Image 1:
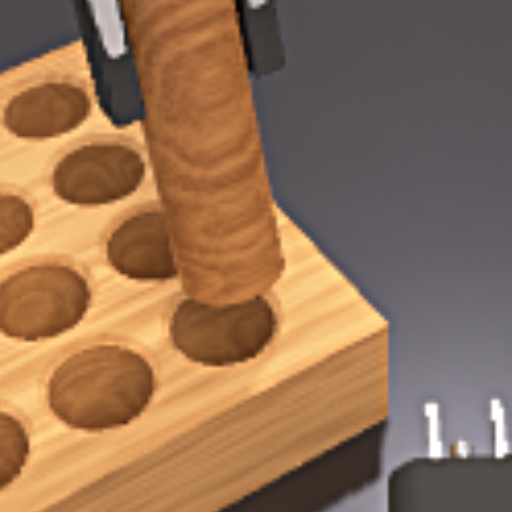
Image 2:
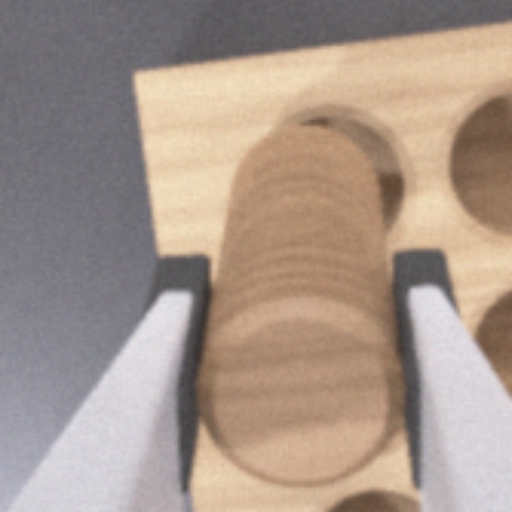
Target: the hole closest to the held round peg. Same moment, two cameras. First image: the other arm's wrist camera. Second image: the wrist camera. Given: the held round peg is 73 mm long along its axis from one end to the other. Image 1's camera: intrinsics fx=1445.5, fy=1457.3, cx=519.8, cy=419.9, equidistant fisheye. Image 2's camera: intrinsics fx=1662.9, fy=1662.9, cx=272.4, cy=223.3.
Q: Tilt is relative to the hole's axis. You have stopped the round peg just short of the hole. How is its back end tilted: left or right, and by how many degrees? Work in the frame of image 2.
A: Right, 2°
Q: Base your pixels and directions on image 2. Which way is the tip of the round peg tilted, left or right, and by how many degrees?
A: Left, 2 degrees
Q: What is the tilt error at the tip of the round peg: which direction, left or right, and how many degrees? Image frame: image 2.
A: Left, 2°
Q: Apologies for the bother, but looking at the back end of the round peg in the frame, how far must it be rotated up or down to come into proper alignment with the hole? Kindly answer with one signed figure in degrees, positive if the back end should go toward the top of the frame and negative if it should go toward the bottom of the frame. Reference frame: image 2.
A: +12°
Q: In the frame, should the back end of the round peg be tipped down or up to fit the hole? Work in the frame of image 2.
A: up
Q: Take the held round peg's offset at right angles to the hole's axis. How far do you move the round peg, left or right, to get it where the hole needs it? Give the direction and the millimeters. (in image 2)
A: 4 mm right
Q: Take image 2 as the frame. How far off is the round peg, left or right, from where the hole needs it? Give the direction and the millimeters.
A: 4 mm left
